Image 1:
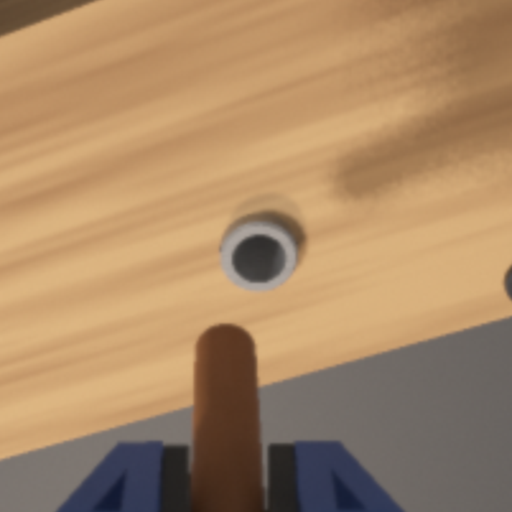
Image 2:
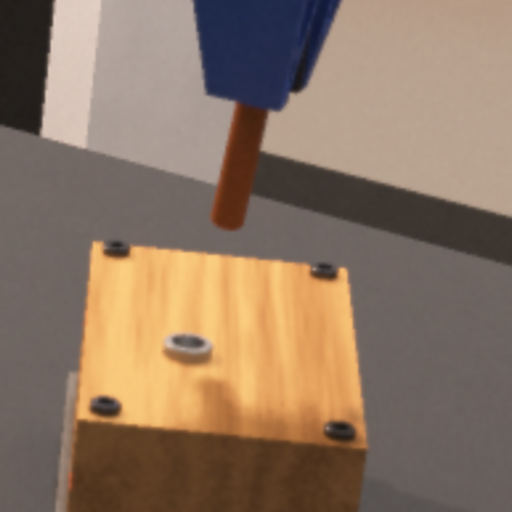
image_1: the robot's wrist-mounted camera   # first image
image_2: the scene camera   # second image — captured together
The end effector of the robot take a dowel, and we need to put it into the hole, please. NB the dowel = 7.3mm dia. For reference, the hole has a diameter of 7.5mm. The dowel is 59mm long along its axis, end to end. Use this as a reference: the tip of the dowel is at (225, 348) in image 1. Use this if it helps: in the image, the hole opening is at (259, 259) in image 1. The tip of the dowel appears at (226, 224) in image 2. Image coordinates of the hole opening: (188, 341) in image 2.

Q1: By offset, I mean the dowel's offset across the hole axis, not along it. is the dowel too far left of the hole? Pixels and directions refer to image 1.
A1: yes
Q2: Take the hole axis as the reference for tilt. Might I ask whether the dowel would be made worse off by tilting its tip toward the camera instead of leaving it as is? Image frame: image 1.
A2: No
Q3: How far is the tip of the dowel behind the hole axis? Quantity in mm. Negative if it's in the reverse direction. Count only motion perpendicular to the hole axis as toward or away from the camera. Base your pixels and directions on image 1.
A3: -4
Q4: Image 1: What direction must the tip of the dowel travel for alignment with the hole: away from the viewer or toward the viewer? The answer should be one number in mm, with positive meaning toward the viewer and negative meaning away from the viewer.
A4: -4
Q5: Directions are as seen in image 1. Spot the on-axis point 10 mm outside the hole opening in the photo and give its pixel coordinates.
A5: (260, 299)
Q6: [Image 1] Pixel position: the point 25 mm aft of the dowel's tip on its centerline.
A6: (227, 472)
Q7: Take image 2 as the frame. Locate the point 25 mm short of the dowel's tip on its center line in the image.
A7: (250, 116)
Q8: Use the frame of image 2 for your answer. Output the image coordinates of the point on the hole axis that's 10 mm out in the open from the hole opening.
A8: (193, 298)
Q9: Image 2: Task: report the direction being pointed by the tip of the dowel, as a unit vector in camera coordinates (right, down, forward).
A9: [-0.19, 0.91, 0.36]
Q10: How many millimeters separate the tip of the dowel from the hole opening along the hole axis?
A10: 26 mm
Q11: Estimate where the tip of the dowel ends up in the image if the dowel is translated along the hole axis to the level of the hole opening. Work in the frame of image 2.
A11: (212, 338)
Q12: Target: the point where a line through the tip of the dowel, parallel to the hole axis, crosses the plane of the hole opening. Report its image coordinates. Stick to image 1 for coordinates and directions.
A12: (225, 234)
